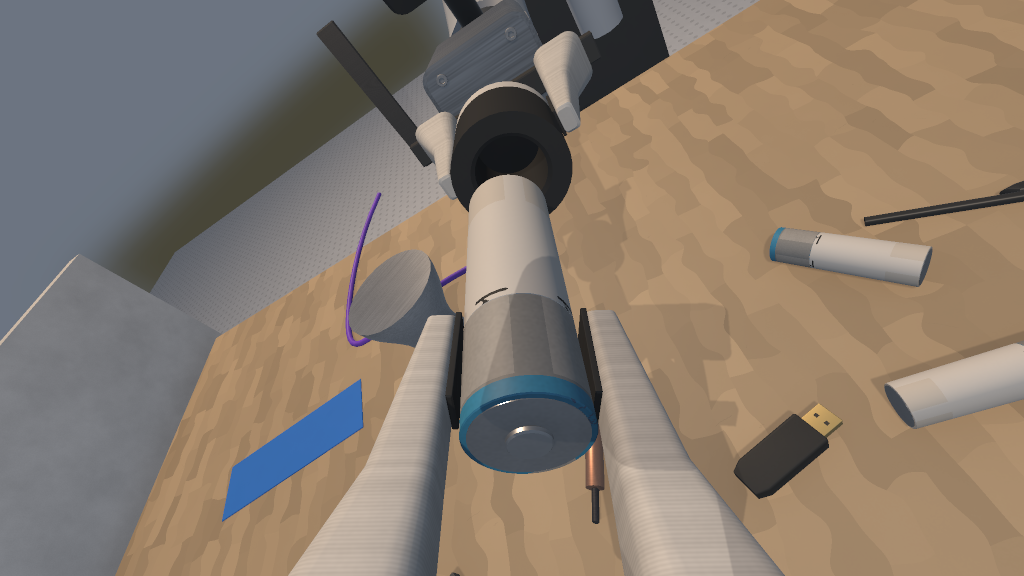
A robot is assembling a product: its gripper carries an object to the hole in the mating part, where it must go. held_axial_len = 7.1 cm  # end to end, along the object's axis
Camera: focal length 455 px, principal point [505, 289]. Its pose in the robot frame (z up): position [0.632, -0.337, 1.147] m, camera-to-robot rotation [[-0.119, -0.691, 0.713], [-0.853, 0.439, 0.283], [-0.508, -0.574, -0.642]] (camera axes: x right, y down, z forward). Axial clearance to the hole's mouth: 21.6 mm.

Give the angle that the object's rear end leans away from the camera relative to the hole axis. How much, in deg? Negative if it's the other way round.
2
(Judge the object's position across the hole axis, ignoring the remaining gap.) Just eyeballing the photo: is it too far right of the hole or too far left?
It's too far left.
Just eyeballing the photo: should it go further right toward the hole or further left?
It should go further right.
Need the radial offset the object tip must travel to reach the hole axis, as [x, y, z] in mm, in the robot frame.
[0.0, -2.5, 0.0]
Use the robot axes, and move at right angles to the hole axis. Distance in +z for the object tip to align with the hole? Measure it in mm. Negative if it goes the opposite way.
0.0
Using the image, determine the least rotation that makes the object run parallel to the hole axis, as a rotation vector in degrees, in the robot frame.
[0, 2, 1]
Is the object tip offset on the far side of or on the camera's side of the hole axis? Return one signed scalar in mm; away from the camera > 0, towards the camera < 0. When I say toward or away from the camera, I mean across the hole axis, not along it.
1.1
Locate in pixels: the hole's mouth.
[511, 174]
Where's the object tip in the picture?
[507, 210]
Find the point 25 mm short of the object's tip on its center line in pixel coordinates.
[512, 264]
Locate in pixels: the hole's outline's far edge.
[515, 207]
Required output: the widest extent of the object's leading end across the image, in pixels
78
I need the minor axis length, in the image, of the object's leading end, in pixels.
69
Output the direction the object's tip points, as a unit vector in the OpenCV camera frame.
[-0.04, -0.62, 0.78]
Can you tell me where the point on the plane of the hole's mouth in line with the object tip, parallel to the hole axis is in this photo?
[504, 178]
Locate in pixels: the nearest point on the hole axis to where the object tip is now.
[515, 205]
